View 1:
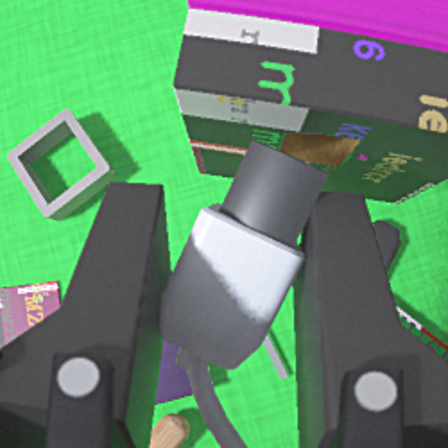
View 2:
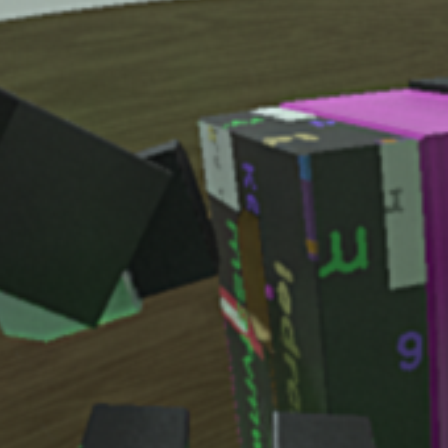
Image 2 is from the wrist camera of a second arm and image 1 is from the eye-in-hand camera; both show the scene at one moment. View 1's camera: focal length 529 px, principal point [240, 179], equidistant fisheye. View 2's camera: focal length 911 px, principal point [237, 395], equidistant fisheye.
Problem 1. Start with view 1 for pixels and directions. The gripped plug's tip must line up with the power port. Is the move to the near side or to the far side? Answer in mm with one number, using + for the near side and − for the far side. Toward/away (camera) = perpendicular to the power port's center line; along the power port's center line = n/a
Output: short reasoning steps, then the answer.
View 1: tip at [287, 158], power port at [315, 149]
View 2: tip at [199, 202], power port at [253, 276]
Let g be the gap along the axis, d the offset away from view 1's camera, and s the offset to the right in view 1
s ≈ -4.8 mm
In view 1 it looks 2.1 mm out along the axis: 0.96 g + 0.27 d + 0.01 s = 2.1
In view 2 it looks -12.4 mm across the axis (down is positive): 0.98 d + 0.19 s = -12.4
Solving: g = 5.5 mm, d = -11.7 mm
Final answer: -11.7
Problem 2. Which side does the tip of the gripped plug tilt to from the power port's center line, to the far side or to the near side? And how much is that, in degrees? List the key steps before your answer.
If it were straight, the gripped plug would be seen about 76° from end-on
It's seen about 87° from end-on
Its tail end leans 87 - 76 = 11° to the far side, so its tip points to the near side
Final answer: 11 degrees to the near side
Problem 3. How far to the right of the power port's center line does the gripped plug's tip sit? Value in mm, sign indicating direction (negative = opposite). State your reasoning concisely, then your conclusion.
Tip at [287, 158], power port at [315, 149]
Gap along the axis ≈ 5.5 mm
Pushed straight in, it lands at [292, 127]
Its miss has a component of 26.4 px left
Scale that way ≈ 5.53 px/mm
Offset = 26.4 / 5.53 = 4.8 mm
Final answer: -4.8
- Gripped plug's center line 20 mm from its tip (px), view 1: [236, 265]
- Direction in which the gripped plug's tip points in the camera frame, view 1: [0.43, -0.90, -0.02]
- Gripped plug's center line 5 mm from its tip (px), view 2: [167, 212]
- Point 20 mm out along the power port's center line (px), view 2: [121, 301]
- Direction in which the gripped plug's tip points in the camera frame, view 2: [0.95, -0.27, -0.15]
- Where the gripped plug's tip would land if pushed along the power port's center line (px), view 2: [234, 196]
